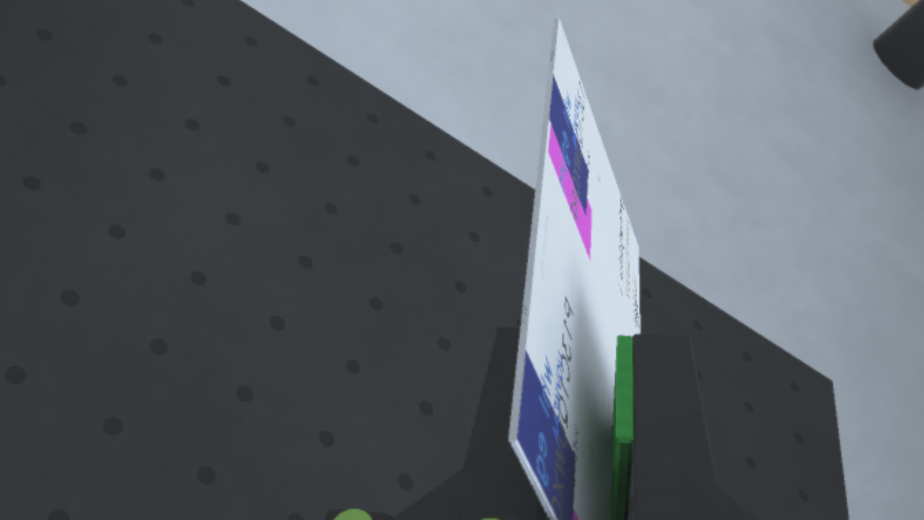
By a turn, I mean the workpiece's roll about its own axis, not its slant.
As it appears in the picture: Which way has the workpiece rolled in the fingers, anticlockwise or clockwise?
Anticlockwise

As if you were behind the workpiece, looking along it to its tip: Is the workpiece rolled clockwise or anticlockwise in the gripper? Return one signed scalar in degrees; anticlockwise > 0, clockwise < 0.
17
